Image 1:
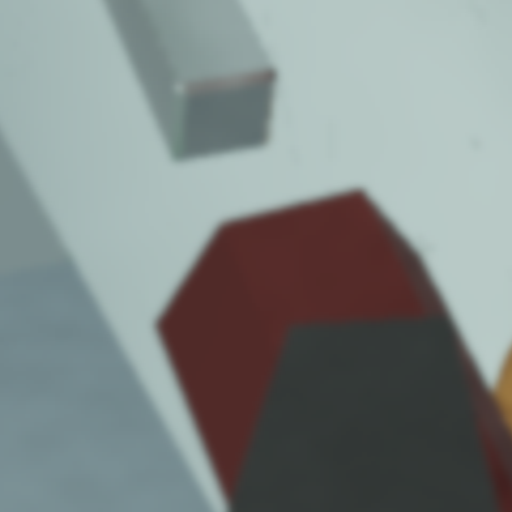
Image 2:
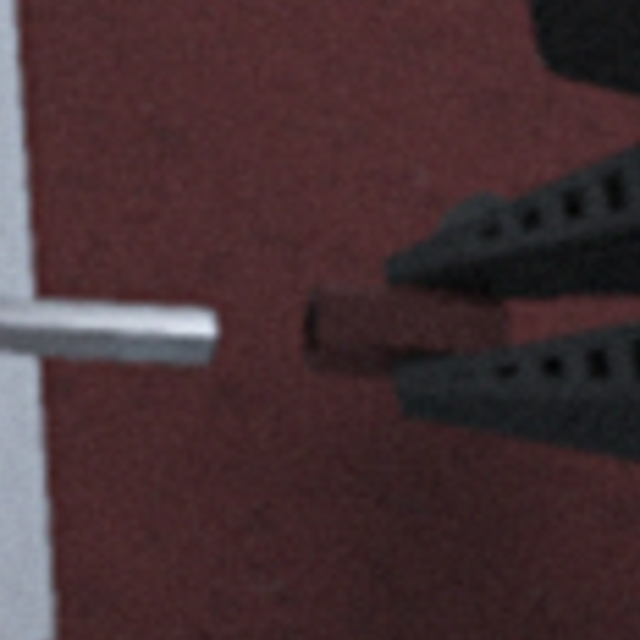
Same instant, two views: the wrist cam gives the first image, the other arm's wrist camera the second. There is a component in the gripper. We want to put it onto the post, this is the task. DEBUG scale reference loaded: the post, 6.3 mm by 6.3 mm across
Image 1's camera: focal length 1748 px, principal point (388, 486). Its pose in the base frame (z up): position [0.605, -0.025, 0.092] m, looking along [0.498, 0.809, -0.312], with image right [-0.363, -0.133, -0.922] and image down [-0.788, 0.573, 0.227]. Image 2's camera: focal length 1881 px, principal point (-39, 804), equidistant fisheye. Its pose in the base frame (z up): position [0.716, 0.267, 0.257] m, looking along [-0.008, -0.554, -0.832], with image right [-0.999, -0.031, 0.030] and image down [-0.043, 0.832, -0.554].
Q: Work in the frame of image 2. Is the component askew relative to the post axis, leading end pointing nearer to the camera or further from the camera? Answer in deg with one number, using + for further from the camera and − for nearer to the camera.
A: 0
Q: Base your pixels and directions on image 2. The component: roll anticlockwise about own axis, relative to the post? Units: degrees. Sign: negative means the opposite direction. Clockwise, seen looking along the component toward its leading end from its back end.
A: 5
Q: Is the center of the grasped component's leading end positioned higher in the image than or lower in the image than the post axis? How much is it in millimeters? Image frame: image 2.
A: higher, 2.9 mm
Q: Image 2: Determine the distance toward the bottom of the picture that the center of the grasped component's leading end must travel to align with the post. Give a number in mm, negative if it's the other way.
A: 2.9
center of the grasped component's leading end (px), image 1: (288, 284)
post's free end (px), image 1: (226, 122)
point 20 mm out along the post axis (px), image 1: (342, 373)
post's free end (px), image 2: (214, 338)
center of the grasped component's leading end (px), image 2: (310, 326)
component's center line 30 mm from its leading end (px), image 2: (495, 341)
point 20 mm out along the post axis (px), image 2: (340, 347)
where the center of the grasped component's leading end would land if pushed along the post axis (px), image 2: (214, 319)
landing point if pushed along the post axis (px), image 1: (201, 94)
